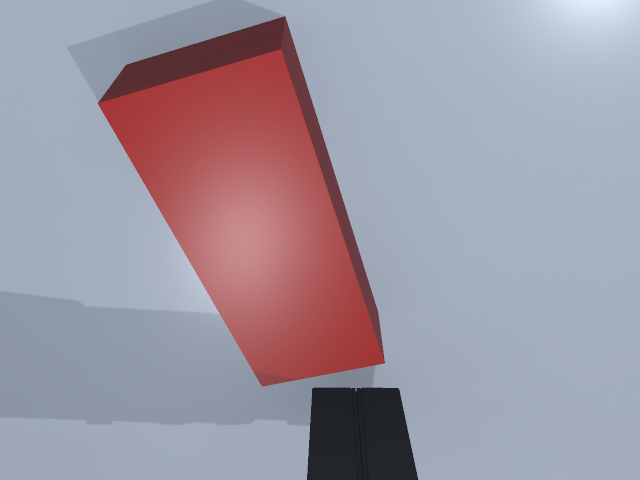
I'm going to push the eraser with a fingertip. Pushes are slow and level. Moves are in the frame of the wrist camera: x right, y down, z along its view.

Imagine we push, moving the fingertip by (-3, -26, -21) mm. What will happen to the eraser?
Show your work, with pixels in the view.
The push goes from (352, 421) to (343, 308).
In the view, it goes mostly up.
The center of mass is at (271, 232). Projected to the push's height, it's at (271, 237).
The push's line passes right of the center of mass.
Pushing up, right of the center of mass, turns it counterclockwise.
Answer: It slides, and turns counterclockwise by about 5° (seen from above).

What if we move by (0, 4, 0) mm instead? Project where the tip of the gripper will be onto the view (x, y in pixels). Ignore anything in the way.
(352, 439)
